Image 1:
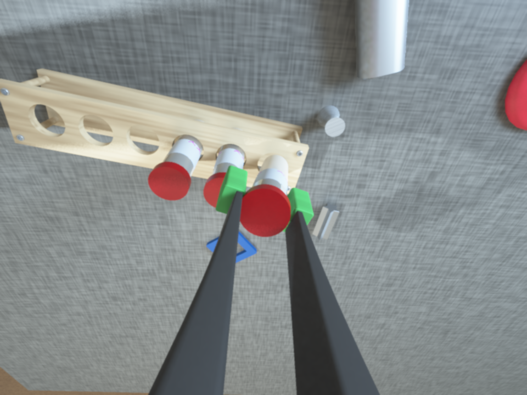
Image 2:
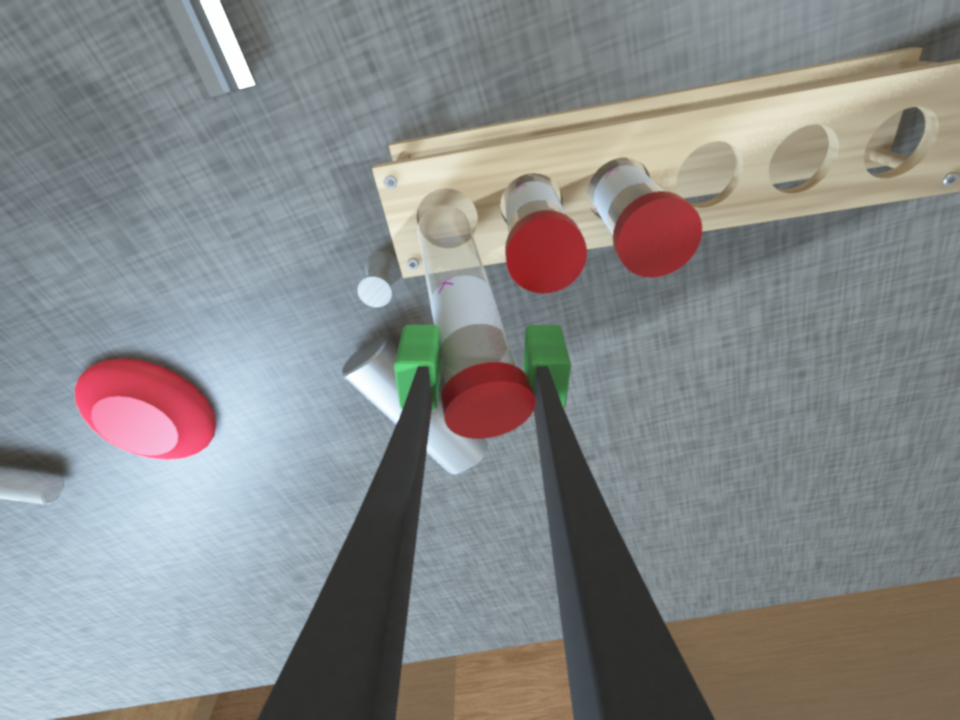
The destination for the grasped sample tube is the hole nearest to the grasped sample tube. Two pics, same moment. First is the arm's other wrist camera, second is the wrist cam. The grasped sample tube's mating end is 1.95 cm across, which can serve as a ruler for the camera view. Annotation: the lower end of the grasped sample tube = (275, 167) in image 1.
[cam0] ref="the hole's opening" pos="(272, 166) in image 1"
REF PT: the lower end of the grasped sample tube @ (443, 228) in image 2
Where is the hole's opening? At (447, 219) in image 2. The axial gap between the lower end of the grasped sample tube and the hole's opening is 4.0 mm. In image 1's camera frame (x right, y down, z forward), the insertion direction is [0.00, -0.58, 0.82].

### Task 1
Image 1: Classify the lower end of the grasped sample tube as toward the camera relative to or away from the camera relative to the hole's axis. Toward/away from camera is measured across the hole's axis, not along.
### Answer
Toward
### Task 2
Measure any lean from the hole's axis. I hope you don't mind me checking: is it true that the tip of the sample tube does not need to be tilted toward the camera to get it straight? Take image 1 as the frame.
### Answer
No
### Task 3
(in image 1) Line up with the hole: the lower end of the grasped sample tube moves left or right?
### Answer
Left
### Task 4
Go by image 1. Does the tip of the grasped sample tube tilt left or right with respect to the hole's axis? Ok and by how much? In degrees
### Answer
Right, 4°
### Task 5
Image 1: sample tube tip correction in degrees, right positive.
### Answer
-4
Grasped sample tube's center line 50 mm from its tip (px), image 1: (270, 188)
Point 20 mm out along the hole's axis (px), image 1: (273, 179)
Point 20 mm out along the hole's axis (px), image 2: (443, 239)
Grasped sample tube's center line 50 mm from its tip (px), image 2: (465, 316)
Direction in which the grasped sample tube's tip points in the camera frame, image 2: [-0.19, -0.72, 0.67]
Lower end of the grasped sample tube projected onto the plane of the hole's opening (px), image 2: (443, 224)
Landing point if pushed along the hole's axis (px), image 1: (274, 164)
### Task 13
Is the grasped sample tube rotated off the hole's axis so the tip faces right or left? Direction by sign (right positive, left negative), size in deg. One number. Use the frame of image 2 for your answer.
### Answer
-13
